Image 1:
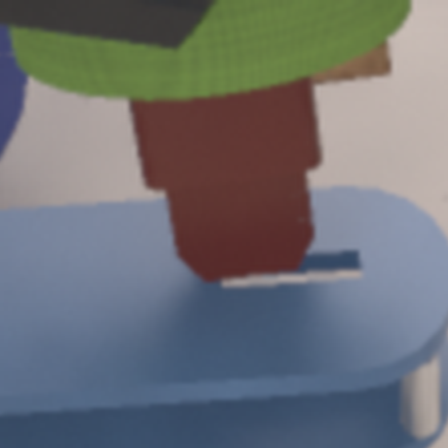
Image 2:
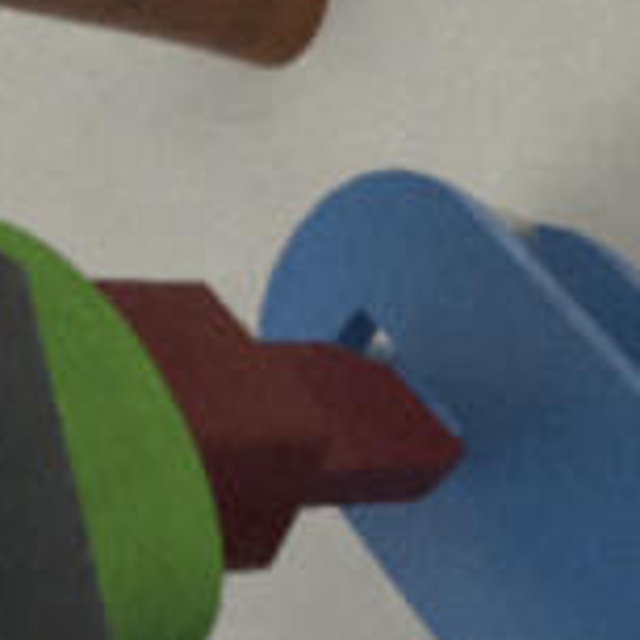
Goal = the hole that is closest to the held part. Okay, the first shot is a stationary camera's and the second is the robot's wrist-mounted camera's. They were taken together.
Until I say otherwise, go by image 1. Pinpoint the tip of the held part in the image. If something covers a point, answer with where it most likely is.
[249, 269]

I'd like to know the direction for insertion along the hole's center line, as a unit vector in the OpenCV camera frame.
[0.04, 0.37, 0.93]

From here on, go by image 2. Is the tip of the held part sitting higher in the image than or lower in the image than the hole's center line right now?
lower

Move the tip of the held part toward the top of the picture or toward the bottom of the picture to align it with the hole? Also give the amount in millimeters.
2.3 mm up

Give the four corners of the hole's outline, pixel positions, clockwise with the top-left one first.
[359, 305], [462, 430], [433, 466], [333, 340]

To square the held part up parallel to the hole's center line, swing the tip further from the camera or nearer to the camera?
further

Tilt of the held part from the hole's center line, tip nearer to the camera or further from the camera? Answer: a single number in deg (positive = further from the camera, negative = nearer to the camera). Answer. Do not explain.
-4

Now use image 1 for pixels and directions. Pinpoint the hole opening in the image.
[290, 268]

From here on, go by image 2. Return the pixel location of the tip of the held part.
[421, 417]

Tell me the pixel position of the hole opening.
[395, 384]

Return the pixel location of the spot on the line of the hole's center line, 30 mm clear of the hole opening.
[157, 317]

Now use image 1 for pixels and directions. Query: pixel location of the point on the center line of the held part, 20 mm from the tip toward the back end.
[231, 151]

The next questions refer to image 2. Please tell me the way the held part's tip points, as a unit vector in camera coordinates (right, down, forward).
[0.77, -0.04, 0.63]

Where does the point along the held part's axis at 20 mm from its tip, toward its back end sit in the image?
[248, 423]

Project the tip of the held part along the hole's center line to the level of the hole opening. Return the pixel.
[426, 419]

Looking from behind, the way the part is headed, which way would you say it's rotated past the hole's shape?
Counterclockwise.

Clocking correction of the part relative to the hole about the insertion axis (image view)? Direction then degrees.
CW 2 deg

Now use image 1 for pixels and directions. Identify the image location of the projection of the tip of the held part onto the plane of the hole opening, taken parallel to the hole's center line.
[250, 272]

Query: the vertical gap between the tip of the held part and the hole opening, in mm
0.7

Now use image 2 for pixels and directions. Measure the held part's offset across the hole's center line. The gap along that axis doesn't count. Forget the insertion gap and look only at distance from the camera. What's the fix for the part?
Move it away from the camera.

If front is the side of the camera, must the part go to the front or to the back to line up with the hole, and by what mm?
To the back, 4.7 mm.

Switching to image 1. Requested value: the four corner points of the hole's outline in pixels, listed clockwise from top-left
[219, 259], [359, 249], [361, 277], [221, 287]

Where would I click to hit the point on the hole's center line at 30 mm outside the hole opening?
[278, 126]
